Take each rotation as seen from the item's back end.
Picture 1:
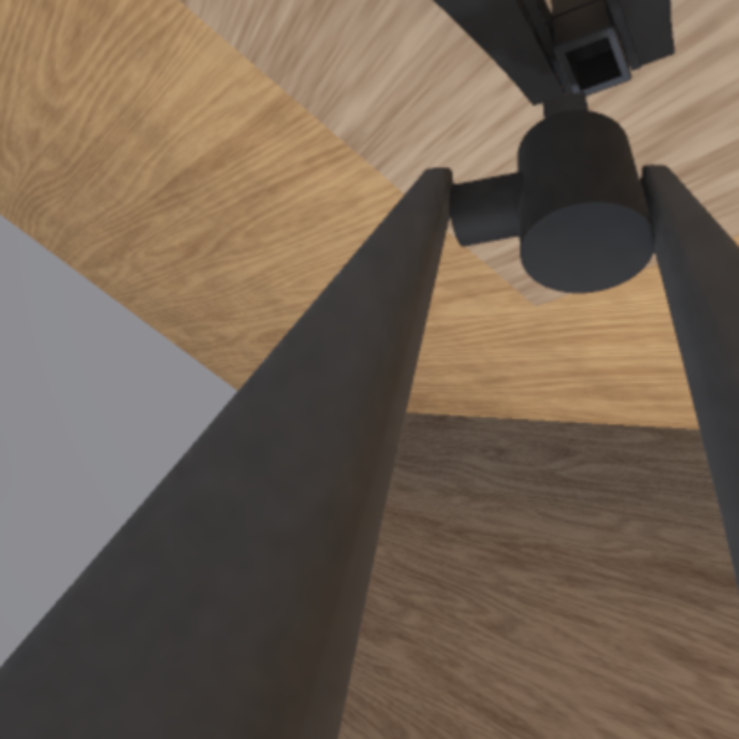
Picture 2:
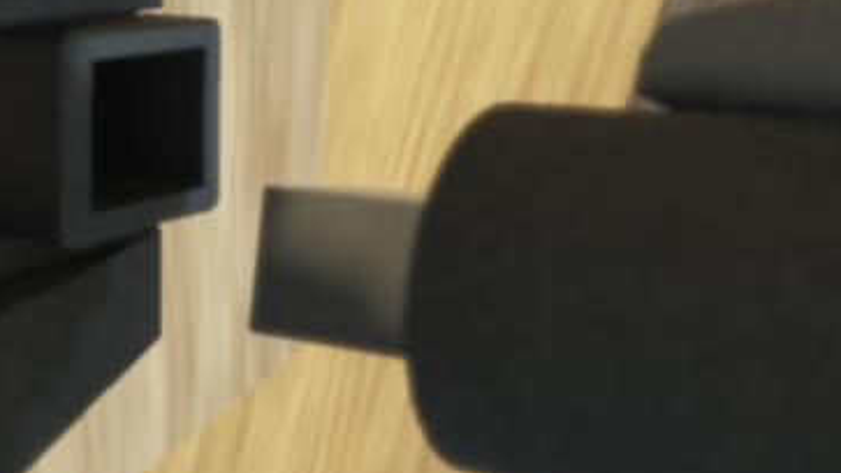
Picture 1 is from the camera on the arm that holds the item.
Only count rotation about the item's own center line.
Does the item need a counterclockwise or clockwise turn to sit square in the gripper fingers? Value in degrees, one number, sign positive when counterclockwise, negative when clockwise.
-10.8
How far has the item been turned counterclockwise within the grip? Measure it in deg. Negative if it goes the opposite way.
10.8
